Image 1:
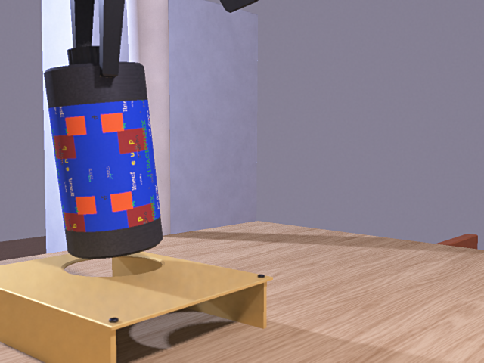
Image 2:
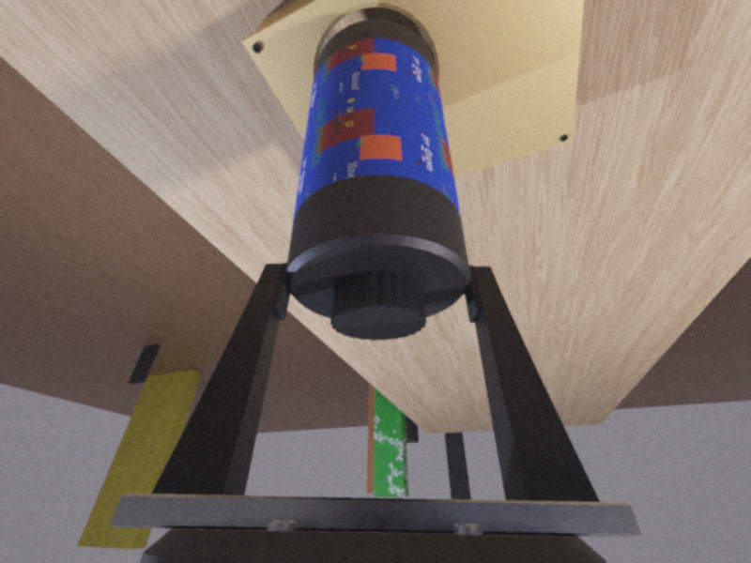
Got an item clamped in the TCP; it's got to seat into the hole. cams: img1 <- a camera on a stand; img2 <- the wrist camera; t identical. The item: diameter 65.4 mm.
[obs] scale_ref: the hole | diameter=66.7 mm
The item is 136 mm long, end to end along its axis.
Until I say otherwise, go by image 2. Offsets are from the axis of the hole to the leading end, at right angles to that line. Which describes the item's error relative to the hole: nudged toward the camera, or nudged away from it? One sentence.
It's nudged toward the camera.

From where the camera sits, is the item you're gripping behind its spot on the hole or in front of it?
In front

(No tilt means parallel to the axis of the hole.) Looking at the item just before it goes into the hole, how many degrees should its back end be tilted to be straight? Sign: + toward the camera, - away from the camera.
+7°

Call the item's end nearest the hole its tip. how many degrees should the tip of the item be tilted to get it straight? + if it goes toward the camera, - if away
-7°
